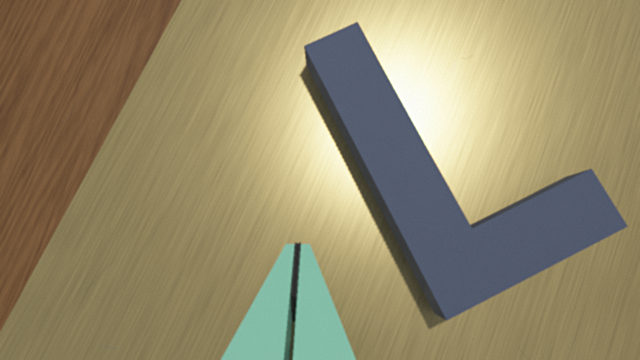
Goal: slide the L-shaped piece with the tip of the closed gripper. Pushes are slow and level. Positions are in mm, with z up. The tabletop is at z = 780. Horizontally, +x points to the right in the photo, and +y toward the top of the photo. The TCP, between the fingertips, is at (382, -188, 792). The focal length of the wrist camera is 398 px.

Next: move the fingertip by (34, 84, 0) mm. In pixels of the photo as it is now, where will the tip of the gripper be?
(380, 53)

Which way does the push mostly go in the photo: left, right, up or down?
up

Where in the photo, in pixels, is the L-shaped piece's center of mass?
(438, 184)

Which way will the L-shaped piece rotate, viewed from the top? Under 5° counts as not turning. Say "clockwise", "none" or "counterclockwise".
clockwise
